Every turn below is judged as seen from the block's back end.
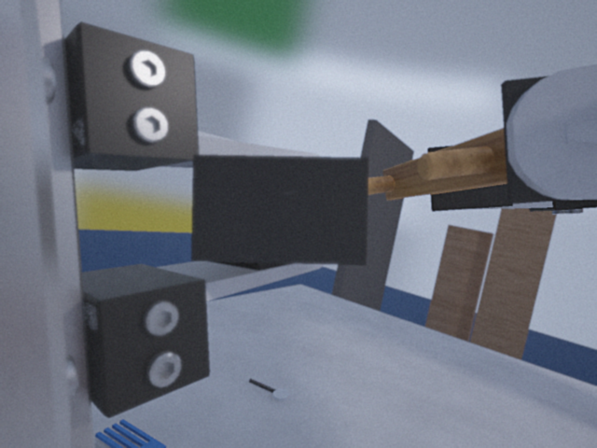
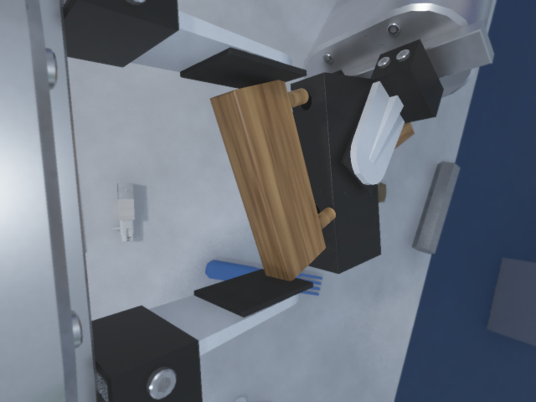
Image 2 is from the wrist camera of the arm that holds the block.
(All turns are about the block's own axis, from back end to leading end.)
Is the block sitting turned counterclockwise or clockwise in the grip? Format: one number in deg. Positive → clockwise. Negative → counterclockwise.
-2
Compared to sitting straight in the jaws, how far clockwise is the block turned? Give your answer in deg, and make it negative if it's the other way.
-2
